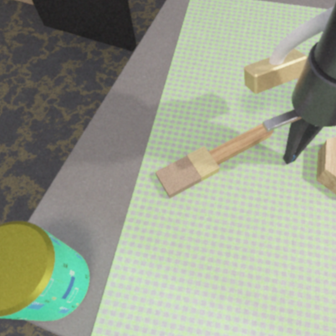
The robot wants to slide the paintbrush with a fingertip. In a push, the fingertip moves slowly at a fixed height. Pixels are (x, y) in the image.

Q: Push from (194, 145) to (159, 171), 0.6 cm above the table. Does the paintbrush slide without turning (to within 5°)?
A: Yes
